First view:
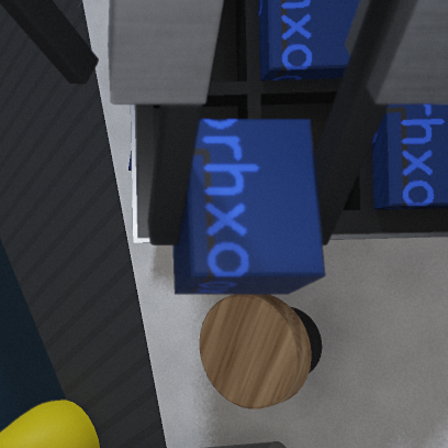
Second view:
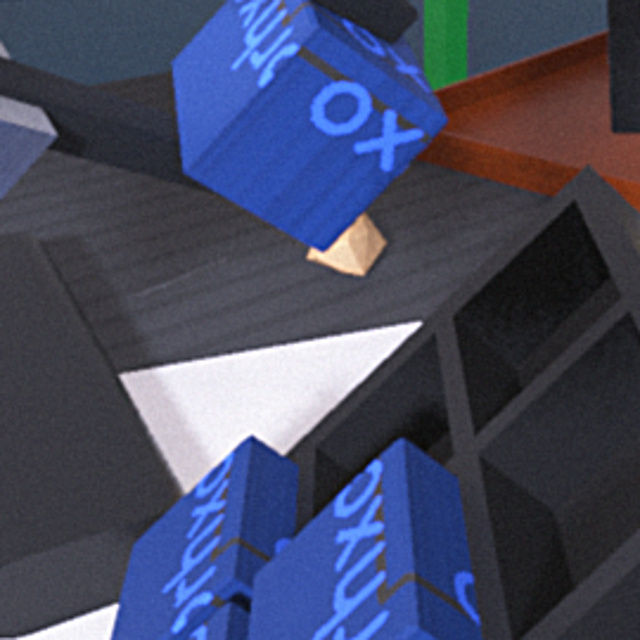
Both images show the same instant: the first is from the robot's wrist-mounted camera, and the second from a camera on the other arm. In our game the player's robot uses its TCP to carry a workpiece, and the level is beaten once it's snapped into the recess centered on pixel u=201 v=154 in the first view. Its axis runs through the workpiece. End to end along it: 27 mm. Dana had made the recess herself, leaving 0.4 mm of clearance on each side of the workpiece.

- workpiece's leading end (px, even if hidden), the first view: (226, 226)
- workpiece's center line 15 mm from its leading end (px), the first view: (240, 209)
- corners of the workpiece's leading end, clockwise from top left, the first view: (172, 163), (273, 163), (284, 292), (176, 292)
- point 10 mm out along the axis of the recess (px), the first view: (205, 149)
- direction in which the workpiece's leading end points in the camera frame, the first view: [0.00, 0.24, 0.97]
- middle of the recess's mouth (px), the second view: (529, 307)
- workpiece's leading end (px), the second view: (367, 134)
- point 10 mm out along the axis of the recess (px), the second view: (484, 269)
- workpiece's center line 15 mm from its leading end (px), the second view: (295, 85)
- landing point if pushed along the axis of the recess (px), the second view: (501, 252)
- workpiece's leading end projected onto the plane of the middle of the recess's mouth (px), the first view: (208, 230)
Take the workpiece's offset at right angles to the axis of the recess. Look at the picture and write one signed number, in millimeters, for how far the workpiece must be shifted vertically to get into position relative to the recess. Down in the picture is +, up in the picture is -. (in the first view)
-23.6 mm
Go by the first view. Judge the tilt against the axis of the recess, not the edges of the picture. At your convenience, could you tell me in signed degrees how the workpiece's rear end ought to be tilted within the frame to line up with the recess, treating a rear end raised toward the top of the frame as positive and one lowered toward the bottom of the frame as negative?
-13.0°
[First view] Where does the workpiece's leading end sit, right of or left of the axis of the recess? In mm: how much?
2.2 mm right
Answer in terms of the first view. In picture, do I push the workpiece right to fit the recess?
No
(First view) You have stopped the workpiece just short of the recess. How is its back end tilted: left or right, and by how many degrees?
Right, 3.1°
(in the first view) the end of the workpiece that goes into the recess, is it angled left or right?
left
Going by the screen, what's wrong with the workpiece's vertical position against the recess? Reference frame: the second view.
It's high
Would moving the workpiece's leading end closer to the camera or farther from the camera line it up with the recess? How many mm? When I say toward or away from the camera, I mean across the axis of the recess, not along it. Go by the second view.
23.4 mm closer
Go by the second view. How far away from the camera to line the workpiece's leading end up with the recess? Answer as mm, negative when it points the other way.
-23.4
